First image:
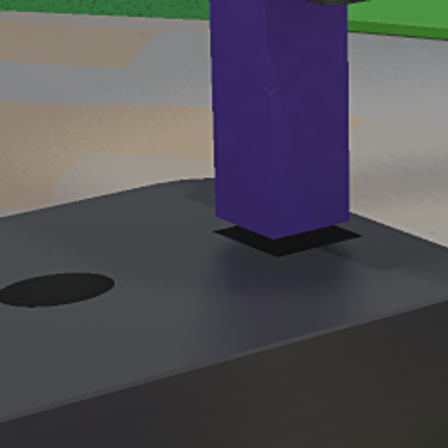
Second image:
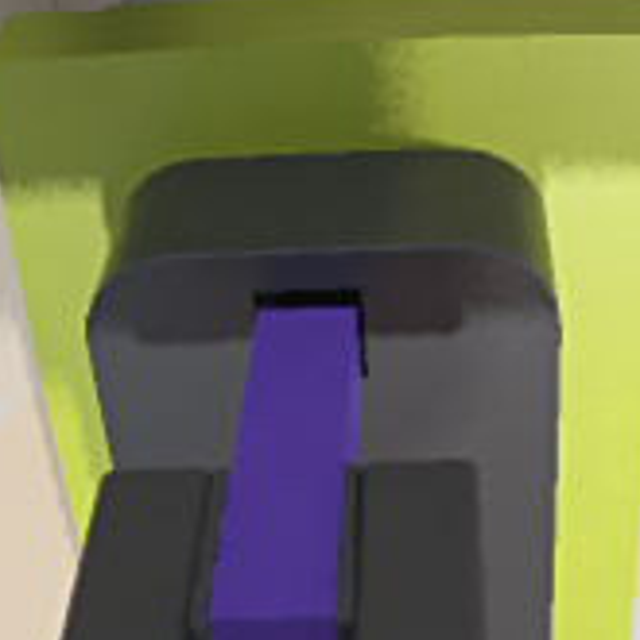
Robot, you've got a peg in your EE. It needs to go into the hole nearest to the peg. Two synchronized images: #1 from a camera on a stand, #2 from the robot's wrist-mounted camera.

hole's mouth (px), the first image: [287, 233]
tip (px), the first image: [282, 219]
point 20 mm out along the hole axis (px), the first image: [284, 74]
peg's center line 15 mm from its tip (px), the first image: [280, 99]
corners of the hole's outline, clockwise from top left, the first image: [211, 231], [297, 211], [364, 236], [277, 257]
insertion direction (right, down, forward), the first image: [-0.01, 0.92, 0.40]
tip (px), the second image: [310, 349]
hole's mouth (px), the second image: [310, 335]
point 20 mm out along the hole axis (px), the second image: [300, 433]
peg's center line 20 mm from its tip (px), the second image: [299, 449]
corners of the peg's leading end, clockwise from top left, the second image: [258, 311], [355, 307], [361, 386], [267, 389]
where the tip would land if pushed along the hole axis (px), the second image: [311, 340]
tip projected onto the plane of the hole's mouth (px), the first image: [283, 235]
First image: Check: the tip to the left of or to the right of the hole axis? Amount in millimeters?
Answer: 0.6 mm left
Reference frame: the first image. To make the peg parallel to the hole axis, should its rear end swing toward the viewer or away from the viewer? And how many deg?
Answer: 0 degrees
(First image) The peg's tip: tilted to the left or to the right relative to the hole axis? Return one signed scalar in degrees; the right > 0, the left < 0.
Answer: 0
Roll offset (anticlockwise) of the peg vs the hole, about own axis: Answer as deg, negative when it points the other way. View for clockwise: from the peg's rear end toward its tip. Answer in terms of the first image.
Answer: 0
